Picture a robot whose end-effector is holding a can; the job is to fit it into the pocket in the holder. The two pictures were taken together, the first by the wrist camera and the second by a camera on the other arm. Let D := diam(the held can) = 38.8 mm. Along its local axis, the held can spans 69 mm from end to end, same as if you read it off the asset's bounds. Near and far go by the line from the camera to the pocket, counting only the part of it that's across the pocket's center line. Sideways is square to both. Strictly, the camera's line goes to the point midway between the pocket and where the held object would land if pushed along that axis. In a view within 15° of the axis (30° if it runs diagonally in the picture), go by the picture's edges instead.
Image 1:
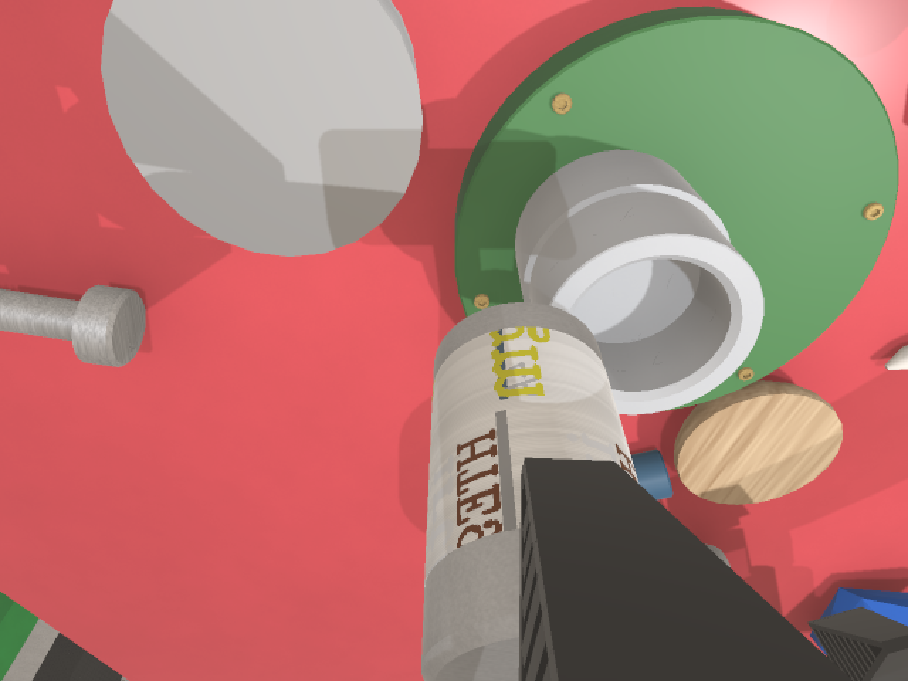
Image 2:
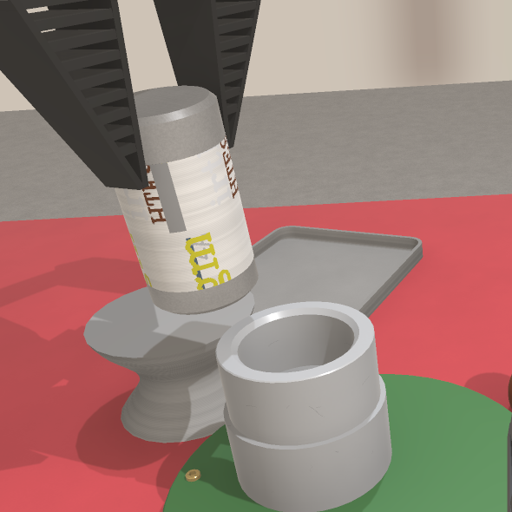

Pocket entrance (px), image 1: (649, 335)
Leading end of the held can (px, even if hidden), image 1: (515, 363)
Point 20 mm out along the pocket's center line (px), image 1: (673, 384)
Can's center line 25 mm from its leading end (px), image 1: (525, 446)
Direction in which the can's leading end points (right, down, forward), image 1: [0.00, -0.64, 0.77]
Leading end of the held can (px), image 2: (206, 289)
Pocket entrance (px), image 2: (295, 337)
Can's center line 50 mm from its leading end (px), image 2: (170, 159)
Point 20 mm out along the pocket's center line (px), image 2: (287, 287)
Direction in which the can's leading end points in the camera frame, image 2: [0.09, 0.84, 0.53]
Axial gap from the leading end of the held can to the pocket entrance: 0.014 m
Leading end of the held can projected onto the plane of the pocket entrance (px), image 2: (214, 323)
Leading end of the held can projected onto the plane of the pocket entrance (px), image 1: (511, 328)
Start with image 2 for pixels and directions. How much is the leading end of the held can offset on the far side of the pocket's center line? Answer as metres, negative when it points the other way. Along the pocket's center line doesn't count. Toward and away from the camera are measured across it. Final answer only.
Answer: 0.023
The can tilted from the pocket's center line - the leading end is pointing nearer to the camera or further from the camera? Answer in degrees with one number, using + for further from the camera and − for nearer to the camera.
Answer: 4
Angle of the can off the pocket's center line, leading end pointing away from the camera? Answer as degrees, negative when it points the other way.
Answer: 4
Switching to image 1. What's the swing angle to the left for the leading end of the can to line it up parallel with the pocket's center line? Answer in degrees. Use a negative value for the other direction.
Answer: 1
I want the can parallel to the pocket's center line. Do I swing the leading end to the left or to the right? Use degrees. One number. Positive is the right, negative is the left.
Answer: -1
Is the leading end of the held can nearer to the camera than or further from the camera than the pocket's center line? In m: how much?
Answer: Nearer, 0.014 m
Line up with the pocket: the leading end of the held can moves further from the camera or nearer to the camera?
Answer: Further
